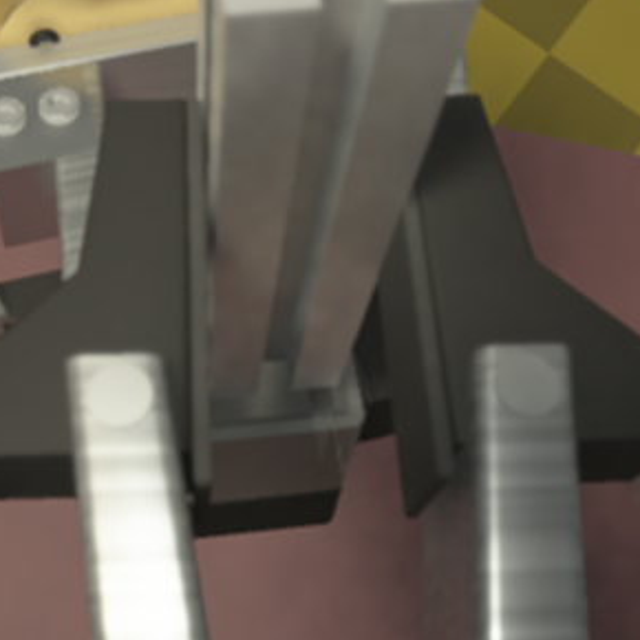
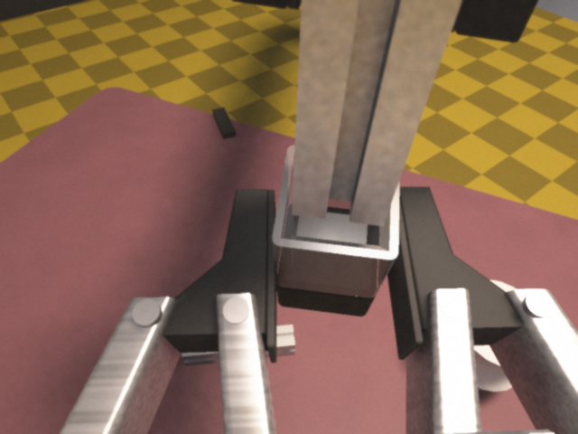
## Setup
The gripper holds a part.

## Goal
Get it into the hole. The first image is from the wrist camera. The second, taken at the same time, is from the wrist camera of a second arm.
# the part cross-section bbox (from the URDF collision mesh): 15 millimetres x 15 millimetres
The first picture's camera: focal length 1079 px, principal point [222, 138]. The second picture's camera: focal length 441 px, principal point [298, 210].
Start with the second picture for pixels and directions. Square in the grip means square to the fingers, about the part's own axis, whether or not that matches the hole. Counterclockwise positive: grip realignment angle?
-5°
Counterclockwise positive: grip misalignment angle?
+5°
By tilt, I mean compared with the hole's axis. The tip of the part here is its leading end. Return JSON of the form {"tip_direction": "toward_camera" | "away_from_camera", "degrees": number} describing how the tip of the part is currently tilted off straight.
{"tip_direction": "toward_camera", "degrees": 7}
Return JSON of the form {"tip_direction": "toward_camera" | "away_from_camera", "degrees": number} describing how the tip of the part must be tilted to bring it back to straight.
{"tip_direction": "away_from_camera", "degrees": 7}
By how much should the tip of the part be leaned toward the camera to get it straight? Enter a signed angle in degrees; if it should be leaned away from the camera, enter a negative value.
-7°
